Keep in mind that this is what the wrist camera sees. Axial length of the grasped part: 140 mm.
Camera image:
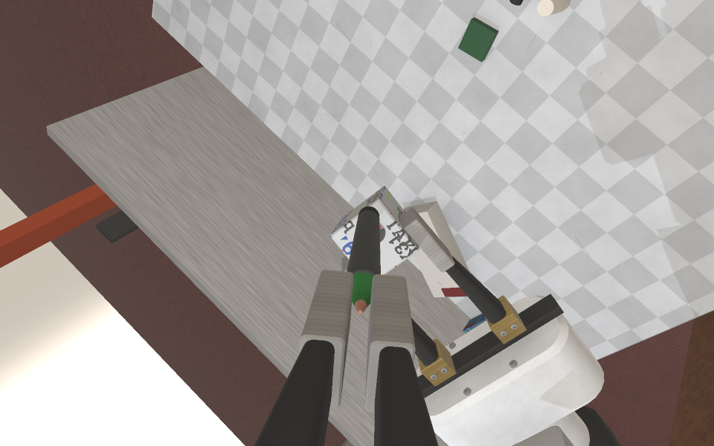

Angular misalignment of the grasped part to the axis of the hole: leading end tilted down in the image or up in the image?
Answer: down
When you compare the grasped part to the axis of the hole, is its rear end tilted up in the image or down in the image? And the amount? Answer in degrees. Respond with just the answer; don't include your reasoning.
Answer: up, 2°
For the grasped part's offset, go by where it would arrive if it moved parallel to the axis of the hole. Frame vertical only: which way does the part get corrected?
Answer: Toward the bottom
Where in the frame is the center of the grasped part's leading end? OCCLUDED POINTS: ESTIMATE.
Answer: x=368, y=216
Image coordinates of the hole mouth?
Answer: x=373, y=232
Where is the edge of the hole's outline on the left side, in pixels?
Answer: x=361, y=232
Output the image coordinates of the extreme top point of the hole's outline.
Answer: x=373, y=221
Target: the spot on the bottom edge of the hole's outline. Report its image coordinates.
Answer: x=373, y=244
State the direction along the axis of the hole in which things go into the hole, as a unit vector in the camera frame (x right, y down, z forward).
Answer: [0.12, -0.23, 0.97]
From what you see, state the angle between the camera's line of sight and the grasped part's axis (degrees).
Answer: 11°
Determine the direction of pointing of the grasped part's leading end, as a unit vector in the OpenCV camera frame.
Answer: [0.03, -0.19, 0.98]
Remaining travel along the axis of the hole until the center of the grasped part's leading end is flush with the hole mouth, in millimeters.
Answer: 1.7 mm
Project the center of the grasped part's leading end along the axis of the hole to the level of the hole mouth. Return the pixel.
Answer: x=369, y=215
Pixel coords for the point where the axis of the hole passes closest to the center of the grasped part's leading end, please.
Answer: x=373, y=233
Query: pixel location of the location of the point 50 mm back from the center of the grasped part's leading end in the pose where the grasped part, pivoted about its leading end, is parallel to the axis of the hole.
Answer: x=357, y=241
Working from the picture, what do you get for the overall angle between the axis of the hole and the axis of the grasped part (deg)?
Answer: 6°
